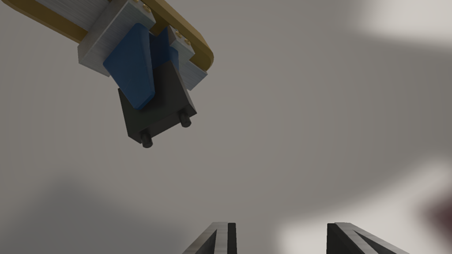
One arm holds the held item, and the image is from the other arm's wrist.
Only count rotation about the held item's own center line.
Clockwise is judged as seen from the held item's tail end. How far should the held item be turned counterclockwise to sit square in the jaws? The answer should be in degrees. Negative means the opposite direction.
-19.5

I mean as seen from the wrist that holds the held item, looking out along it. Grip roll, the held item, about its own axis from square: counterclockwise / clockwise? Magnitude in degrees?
19.5 deg counterclockwise

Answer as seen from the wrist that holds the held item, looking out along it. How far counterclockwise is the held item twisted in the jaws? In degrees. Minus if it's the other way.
19.5

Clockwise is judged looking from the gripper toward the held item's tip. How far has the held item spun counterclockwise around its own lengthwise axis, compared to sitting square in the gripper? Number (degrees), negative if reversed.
19.5
